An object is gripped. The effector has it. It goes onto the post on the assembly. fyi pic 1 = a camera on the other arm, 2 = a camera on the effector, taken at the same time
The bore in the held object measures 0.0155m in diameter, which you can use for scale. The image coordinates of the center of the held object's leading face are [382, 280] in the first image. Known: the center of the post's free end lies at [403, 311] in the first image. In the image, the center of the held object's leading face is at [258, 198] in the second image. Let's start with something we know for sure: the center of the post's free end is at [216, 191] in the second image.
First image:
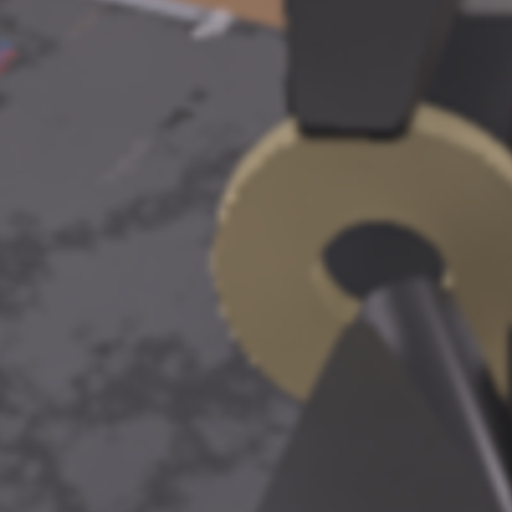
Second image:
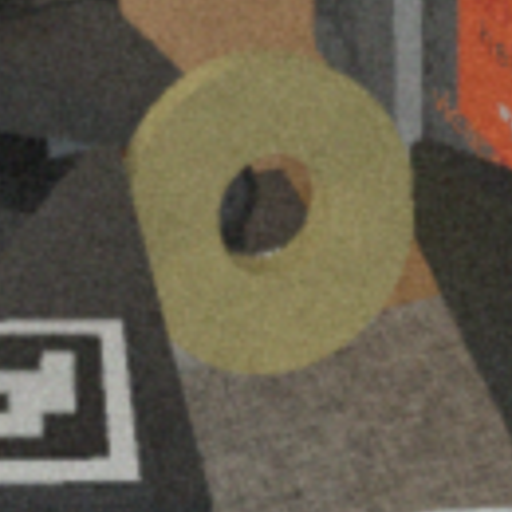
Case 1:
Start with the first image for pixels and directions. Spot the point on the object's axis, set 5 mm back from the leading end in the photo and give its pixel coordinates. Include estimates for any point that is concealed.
[384, 254]
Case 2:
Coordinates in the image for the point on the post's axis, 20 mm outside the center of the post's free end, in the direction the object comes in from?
[356, 188]
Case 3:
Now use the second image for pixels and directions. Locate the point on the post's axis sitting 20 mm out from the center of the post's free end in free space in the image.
[240, 208]
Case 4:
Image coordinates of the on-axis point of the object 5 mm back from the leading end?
[273, 213]
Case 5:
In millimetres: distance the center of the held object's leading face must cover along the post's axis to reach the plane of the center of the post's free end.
9.3 mm
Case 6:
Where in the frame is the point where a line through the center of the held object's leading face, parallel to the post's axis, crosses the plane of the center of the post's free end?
[246, 190]
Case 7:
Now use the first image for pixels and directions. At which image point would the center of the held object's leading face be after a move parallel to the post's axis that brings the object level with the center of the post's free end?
[405, 341]
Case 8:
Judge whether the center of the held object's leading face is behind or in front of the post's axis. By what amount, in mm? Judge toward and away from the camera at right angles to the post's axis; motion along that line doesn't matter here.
behind, 4.2 mm
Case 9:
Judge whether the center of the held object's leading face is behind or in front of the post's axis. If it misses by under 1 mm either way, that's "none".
behind
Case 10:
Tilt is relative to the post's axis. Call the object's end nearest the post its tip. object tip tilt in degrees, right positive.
-13.7
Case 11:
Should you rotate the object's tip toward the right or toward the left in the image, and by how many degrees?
Toward the right, 13.7°
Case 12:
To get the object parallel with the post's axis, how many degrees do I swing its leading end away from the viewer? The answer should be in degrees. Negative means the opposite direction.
13.6
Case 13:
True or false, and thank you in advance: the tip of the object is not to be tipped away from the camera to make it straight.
False
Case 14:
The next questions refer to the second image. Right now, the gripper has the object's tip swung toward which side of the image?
Left
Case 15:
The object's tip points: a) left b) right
a
